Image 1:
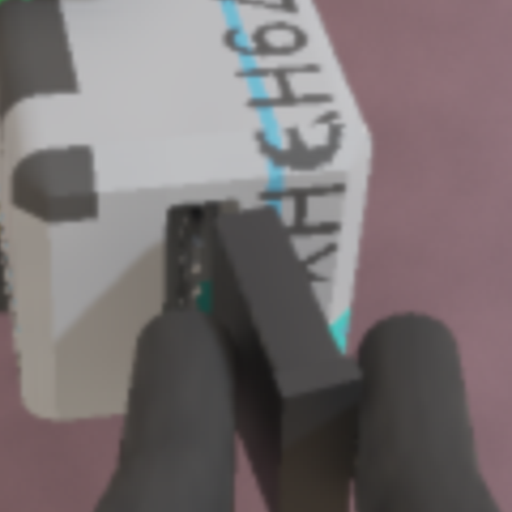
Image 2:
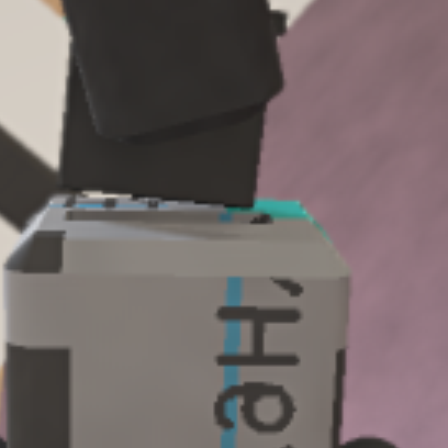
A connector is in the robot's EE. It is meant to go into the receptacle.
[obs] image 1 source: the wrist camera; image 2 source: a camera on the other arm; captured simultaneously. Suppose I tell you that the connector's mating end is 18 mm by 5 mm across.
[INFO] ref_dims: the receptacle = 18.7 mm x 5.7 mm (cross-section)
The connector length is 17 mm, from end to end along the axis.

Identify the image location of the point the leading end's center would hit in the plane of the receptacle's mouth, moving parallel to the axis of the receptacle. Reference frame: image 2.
(154, 210)
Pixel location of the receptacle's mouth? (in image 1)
(199, 293)
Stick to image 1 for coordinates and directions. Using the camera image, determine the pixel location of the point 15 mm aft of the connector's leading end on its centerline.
(305, 443)
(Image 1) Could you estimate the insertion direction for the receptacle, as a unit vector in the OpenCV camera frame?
[-0.21, -0.67, 0.71]
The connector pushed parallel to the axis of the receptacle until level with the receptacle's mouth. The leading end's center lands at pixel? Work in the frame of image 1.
(238, 277)
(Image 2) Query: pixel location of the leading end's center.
(154, 198)
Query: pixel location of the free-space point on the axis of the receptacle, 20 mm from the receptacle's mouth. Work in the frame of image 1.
(253, 495)
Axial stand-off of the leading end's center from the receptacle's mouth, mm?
1.2 mm
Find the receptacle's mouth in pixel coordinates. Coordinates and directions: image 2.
(168, 216)
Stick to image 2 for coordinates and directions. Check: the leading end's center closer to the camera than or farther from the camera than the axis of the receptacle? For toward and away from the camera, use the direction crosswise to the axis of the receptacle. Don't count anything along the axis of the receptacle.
farther
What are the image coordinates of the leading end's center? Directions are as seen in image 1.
(241, 288)
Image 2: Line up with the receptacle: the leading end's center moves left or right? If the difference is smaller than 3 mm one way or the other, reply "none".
none
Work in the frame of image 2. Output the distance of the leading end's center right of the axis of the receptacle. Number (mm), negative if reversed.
-1.3
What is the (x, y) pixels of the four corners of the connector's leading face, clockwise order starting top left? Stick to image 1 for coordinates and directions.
(209, 215), (275, 200), (270, 352), (211, 367)
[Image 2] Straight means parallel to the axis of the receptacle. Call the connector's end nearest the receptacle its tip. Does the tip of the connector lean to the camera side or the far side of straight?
It leans to the camera side, by 6°.
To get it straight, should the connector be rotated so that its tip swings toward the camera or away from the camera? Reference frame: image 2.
Away from the camera
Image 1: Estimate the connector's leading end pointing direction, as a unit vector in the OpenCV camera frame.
[-0.31, -0.72, 0.62]
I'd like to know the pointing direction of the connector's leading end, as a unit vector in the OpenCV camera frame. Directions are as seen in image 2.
[-0.11, 0.97, 0.20]
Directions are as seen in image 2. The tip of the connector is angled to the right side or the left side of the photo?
It is angled to the left side.
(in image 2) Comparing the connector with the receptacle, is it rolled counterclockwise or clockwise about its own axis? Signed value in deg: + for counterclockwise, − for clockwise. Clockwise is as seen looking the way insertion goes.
4
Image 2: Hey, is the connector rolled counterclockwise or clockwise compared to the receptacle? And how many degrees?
counterclockwise, 4°
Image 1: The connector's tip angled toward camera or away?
toward
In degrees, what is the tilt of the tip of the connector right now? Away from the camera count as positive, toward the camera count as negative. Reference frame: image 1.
-7°
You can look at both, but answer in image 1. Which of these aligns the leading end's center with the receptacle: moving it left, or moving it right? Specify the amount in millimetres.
left, 3.2 mm
